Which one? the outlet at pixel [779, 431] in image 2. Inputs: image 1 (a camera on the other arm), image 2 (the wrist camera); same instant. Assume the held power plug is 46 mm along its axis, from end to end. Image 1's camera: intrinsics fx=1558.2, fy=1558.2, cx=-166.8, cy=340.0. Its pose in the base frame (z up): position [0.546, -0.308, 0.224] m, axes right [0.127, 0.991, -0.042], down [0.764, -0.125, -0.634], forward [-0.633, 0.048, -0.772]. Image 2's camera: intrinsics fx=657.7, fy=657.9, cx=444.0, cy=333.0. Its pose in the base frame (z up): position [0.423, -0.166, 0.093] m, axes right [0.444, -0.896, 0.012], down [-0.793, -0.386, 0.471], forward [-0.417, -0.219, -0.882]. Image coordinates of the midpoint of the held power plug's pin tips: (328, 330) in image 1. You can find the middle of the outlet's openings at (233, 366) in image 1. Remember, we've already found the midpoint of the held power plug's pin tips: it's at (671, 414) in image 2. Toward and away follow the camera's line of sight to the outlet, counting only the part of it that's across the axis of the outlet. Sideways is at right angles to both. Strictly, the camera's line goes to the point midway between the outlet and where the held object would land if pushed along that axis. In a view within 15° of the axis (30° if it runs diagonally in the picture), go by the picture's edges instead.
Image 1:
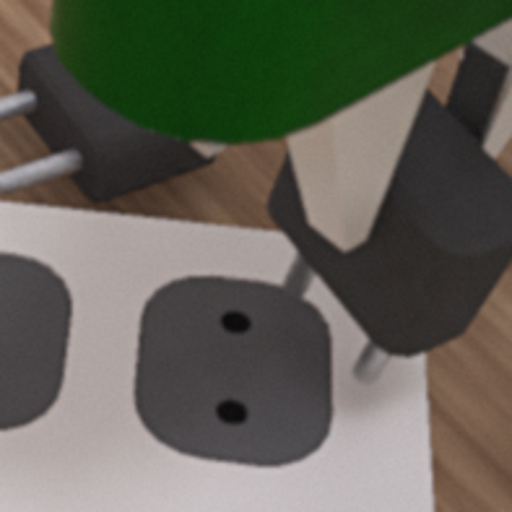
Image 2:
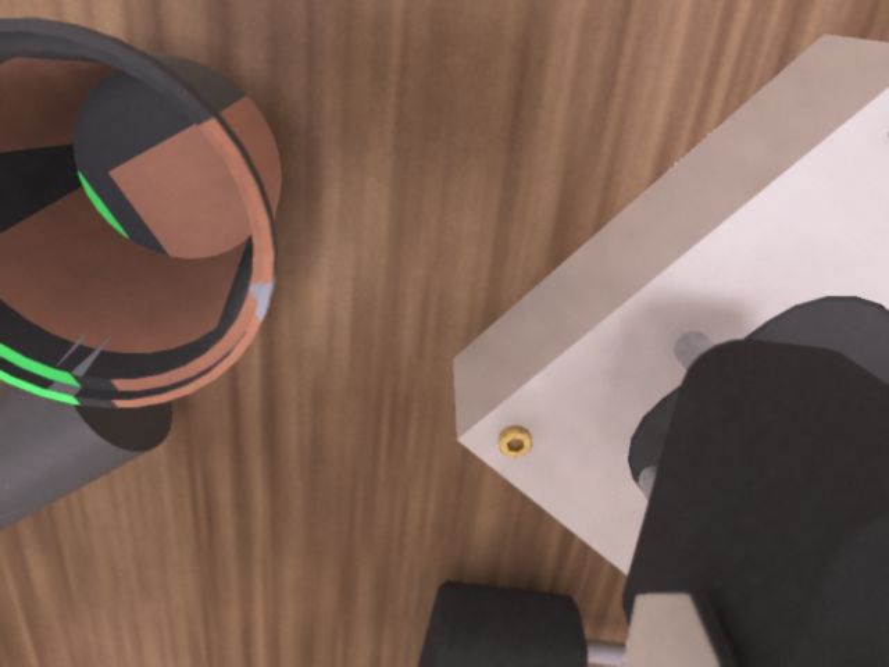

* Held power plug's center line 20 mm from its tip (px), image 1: (367, 257)
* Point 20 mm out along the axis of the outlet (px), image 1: (254, 285)
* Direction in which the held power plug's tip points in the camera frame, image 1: [-0.03, 0.55, 0.83]
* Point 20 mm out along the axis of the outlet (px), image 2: (864, 542)
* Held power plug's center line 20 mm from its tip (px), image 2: (736, 508)
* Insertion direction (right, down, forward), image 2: [-0.01, -0.47, 0.88]
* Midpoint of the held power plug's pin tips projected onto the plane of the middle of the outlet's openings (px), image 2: (665, 404)
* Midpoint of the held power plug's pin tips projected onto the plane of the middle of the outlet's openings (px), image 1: (325, 339)
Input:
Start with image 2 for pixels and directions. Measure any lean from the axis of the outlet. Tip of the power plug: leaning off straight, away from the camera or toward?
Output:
Away
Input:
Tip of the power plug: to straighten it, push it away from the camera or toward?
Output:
Toward
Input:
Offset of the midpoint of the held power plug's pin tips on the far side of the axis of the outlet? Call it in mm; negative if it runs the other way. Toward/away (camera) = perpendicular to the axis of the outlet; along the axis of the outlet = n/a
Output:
-13.2
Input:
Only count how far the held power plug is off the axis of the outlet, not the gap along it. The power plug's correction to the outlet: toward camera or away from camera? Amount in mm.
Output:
Away from camera, 13.2 mm.
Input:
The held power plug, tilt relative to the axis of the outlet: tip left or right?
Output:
Left
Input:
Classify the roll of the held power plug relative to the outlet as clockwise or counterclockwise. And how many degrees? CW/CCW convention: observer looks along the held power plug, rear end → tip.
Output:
38° counterclockwise
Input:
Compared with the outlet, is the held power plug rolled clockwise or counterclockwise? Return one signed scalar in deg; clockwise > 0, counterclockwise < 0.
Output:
-38
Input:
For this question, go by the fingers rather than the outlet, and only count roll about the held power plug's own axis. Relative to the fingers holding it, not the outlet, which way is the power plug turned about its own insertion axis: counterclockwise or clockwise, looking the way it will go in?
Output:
Clockwise
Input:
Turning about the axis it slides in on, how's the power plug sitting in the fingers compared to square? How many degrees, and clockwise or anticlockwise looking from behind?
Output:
7 degrees clockwise
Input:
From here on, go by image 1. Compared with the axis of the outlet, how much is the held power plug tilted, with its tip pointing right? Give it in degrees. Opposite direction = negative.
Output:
-6
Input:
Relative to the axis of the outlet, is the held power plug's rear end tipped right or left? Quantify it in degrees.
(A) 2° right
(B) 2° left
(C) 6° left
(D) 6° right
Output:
D
